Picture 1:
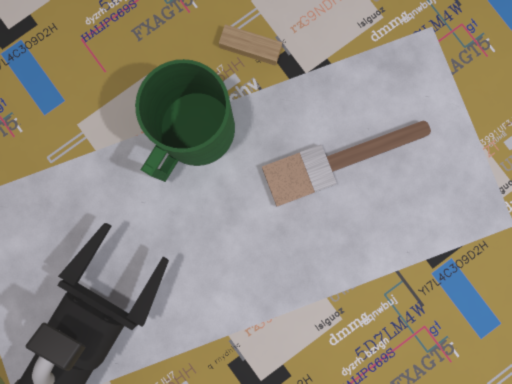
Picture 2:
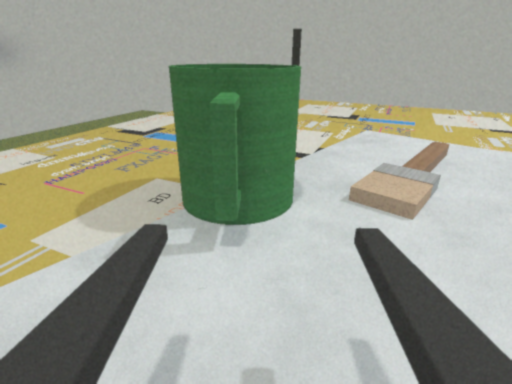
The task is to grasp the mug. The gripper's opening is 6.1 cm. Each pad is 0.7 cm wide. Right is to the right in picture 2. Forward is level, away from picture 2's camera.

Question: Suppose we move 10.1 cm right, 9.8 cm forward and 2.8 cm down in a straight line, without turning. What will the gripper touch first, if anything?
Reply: The table
